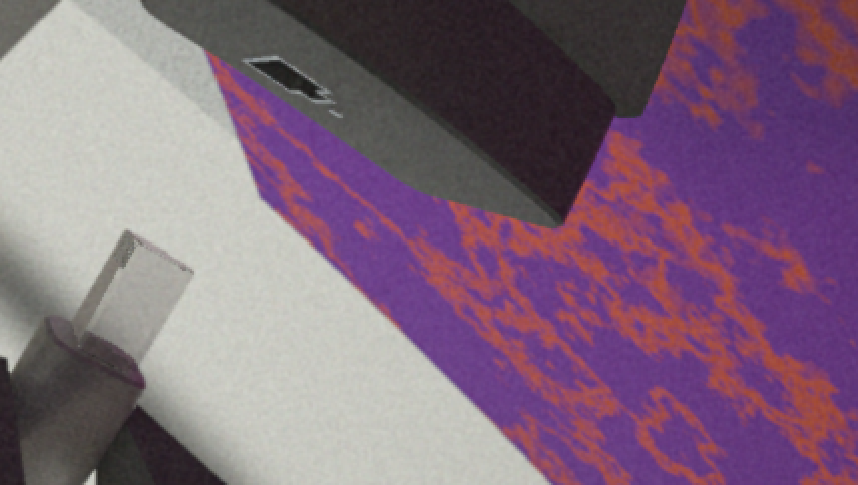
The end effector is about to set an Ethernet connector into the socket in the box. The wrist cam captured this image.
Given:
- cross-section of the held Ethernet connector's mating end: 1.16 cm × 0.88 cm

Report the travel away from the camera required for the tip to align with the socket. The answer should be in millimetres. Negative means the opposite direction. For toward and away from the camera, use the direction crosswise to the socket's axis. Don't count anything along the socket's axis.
-1.6

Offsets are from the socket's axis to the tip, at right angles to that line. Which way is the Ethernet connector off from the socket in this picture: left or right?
left
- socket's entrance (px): (284, 75)
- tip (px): (155, 248)
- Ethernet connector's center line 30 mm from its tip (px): (39, 439)
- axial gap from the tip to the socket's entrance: 27.3 mm
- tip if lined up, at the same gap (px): (177, 261)
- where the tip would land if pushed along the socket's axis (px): (261, 65)
